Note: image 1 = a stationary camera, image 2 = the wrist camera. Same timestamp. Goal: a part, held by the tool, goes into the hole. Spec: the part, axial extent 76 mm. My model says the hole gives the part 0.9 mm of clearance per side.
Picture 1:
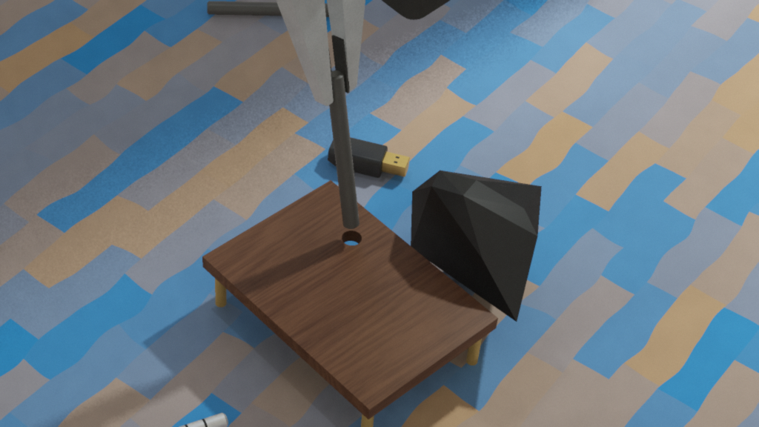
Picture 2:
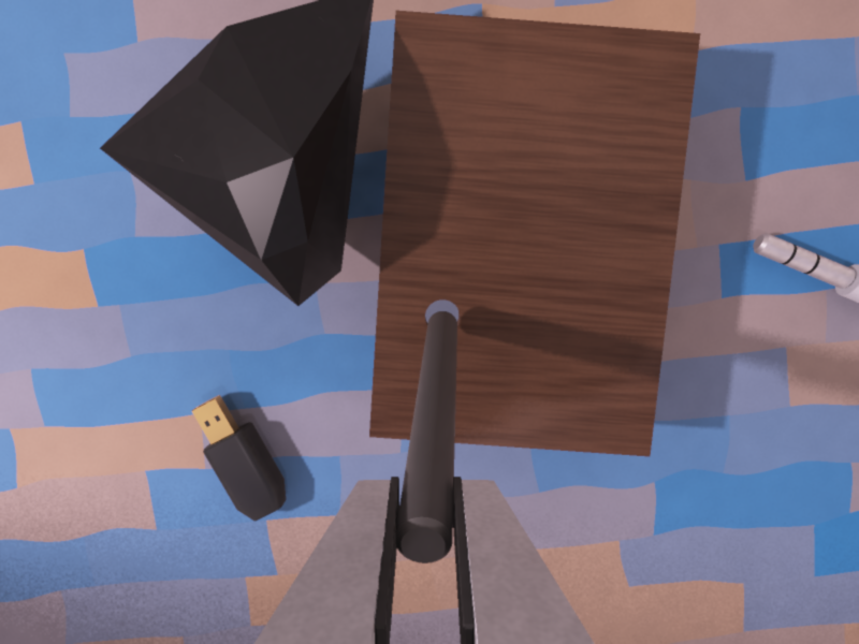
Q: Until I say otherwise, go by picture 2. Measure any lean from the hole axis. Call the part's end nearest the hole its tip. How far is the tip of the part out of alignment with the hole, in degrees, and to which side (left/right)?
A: 3.1 degrees, right
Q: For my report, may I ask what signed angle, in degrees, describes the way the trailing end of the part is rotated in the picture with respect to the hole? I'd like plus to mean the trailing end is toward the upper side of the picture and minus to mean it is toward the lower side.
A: -14.6°
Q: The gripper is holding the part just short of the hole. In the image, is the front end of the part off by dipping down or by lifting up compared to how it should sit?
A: up
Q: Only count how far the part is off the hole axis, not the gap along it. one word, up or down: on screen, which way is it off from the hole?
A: down
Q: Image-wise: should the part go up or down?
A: Up
